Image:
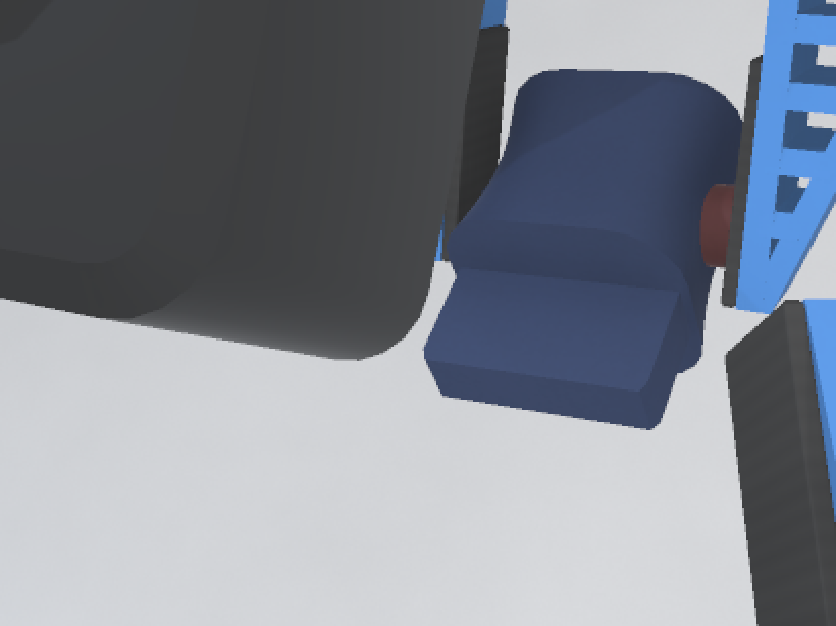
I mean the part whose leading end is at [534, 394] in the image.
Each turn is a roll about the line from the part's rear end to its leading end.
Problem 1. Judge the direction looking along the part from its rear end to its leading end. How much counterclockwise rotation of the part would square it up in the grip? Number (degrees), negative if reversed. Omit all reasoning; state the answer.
6.6
